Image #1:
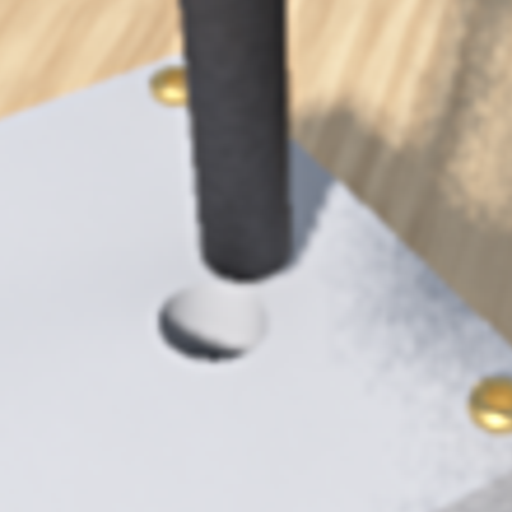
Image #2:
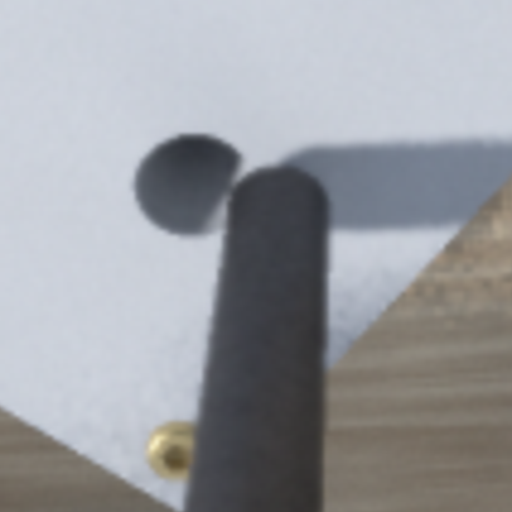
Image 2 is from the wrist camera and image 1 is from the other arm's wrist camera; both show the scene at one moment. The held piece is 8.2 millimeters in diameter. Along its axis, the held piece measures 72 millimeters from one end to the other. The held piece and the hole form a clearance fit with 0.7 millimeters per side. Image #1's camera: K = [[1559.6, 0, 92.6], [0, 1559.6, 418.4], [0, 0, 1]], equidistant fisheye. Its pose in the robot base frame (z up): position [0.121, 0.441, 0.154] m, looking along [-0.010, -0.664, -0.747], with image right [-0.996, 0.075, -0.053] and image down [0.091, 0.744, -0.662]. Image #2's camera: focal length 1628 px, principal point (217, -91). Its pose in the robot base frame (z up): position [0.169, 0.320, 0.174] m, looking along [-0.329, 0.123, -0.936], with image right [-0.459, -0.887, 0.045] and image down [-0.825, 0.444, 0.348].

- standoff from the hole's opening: 2.2 mm
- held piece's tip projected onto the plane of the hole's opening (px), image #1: (245, 272)
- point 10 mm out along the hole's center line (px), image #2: (197, 253)
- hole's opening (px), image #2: (193, 186)
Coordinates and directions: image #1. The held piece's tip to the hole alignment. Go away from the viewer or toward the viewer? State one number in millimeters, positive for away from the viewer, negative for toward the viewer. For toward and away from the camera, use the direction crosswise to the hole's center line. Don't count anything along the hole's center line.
-6.2
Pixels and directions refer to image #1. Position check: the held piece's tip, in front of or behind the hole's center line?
behind
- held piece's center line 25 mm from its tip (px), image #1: (235, 39)
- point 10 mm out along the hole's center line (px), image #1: (213, 234)
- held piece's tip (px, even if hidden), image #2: (279, 204)
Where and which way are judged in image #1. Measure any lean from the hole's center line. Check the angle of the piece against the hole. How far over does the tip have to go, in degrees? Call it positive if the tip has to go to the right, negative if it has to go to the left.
-3°
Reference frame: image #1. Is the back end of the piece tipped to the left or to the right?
left
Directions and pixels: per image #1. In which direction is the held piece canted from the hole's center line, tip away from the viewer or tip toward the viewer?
away
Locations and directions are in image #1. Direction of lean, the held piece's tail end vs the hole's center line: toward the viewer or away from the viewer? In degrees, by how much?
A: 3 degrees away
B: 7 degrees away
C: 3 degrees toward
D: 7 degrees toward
D
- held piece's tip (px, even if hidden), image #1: (246, 254)
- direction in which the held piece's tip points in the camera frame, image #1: [0.11, 0.57, 0.81]
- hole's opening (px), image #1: (213, 321)
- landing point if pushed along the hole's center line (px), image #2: (277, 190)
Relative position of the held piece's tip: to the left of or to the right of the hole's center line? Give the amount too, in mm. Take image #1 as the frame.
right, 2.8 mm
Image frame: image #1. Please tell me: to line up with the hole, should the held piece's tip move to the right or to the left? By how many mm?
left, 2.8 mm
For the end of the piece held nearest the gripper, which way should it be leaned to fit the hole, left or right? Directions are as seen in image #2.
right
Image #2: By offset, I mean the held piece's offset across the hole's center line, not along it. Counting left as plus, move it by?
6.7 mm
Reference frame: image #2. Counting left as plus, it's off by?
-6.7 mm
